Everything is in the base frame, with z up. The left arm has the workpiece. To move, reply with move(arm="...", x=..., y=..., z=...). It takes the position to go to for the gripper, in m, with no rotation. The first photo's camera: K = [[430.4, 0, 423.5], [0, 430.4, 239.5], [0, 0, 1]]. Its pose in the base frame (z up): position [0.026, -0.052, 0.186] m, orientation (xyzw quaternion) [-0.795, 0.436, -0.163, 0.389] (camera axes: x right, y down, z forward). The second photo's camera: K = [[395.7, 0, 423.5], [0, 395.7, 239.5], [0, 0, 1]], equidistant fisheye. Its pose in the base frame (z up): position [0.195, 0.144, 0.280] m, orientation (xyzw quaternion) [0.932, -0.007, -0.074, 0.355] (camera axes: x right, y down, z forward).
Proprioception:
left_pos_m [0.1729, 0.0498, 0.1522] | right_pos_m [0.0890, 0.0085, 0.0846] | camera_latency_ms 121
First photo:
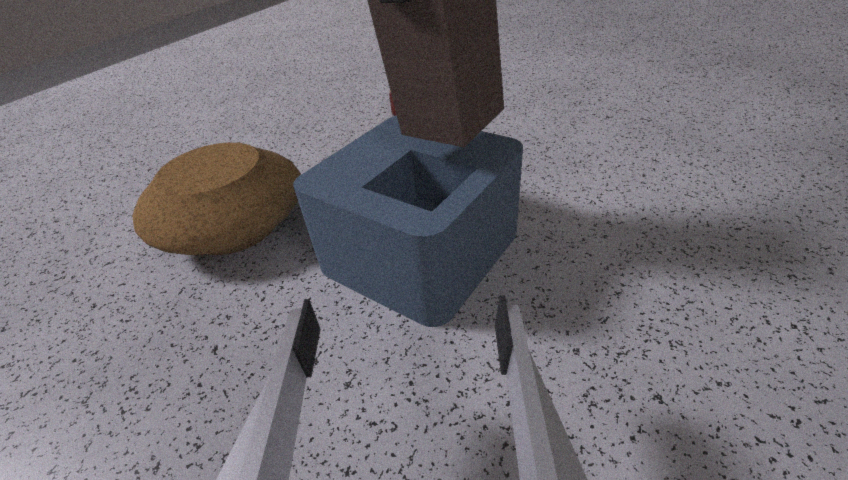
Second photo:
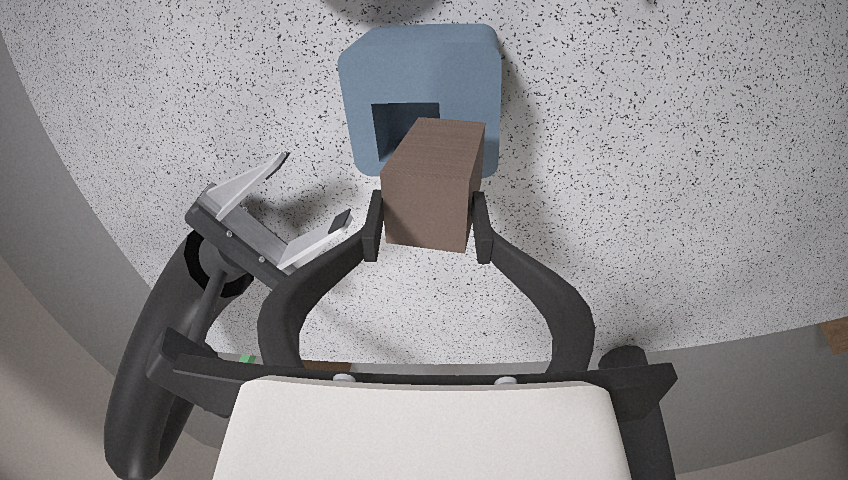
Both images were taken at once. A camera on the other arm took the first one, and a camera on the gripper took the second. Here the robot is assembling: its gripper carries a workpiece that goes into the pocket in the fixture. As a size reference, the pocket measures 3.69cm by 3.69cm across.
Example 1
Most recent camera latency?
121 ms
